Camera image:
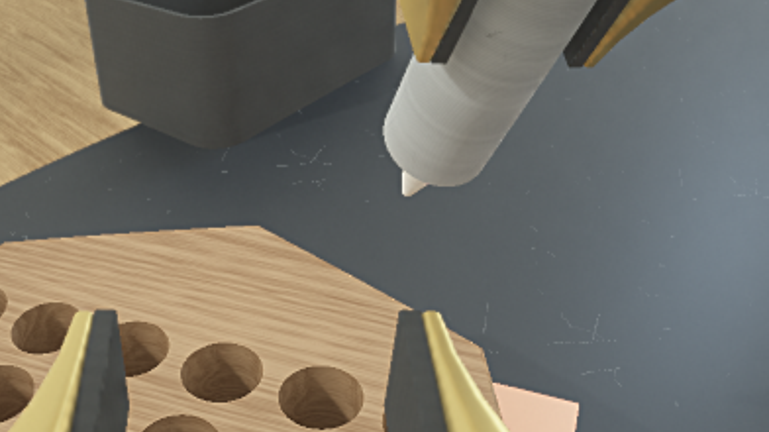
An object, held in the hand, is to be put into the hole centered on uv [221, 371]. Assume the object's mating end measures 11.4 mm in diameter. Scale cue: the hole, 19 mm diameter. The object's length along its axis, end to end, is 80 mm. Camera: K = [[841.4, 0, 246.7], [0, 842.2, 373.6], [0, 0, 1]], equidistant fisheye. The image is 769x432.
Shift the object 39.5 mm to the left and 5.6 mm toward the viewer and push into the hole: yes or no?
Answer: No. Tilt the object's upper end 9.2 degrees to the left and 28.0 degrees away from the viewer, pivoting on its leading end. Then make that move, and guide it straight in.
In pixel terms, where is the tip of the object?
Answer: (407, 191)
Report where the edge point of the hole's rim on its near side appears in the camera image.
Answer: (218, 402)
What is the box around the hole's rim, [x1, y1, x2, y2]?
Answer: [180, 342, 263, 402]
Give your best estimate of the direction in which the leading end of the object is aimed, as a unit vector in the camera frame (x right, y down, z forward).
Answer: [-0.09, 0.27, 0.96]
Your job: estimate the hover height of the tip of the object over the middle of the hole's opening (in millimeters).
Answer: 45.1
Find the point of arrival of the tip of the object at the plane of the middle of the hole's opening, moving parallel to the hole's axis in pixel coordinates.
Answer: (393, 354)
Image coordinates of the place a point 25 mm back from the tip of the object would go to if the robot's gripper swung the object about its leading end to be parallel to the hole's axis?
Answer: (415, 77)
